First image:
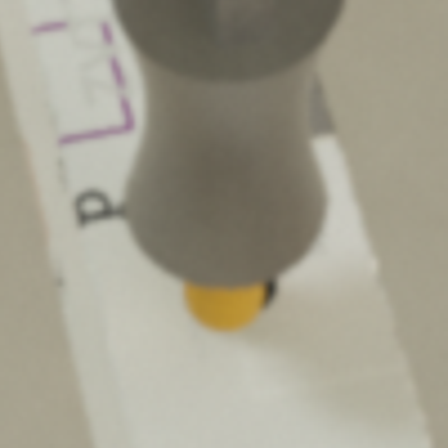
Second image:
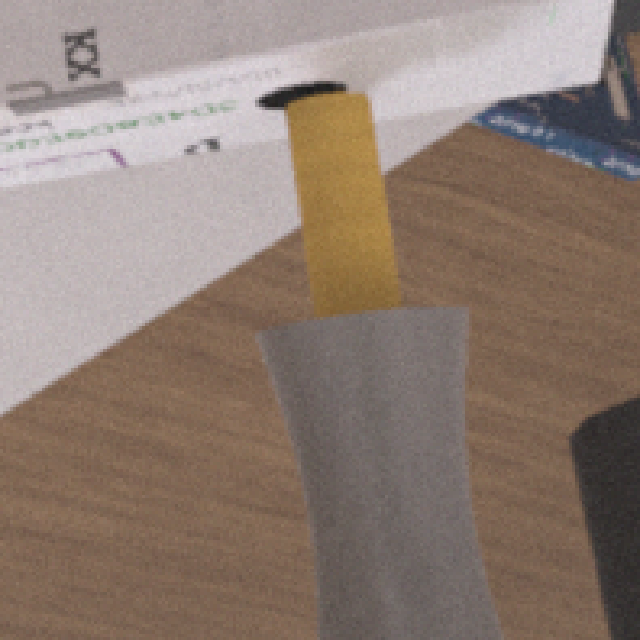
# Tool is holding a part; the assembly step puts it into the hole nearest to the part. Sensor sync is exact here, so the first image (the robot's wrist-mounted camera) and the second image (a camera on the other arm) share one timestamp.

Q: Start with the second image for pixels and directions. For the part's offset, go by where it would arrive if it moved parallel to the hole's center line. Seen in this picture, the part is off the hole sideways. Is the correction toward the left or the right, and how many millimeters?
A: Toward the left, 1 mm
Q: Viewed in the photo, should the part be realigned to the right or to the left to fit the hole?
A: Left
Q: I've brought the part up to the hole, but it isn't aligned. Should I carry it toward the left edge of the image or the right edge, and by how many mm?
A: The left edge, 1 mm
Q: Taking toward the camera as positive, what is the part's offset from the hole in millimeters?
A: -1 mm
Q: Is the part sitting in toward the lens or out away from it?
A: out
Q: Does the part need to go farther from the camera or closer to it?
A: Closer to the camera, by 1 mm.
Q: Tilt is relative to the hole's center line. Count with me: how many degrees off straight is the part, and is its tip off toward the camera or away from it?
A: 4 degrees, toward the camera.
